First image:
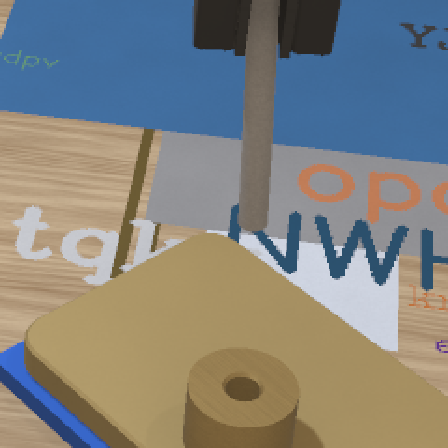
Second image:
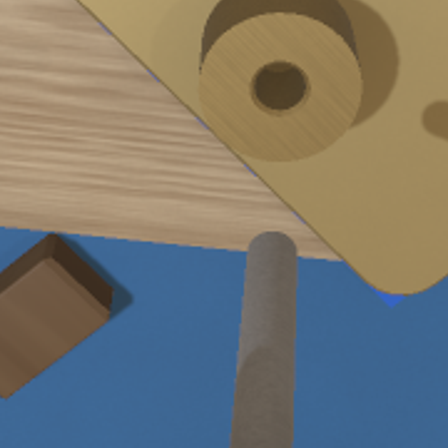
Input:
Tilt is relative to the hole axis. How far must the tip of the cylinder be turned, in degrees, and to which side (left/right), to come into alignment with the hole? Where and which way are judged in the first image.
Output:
2.6 degrees, left
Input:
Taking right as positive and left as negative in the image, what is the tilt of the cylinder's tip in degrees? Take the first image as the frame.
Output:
2.6°
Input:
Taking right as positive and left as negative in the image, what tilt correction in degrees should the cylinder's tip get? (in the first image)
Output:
-2.6°
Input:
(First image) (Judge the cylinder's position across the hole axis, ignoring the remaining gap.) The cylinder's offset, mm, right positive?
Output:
-1.5 mm
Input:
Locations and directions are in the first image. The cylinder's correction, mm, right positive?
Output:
1.5 mm
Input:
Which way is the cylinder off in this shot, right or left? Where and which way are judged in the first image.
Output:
It's off to the left.
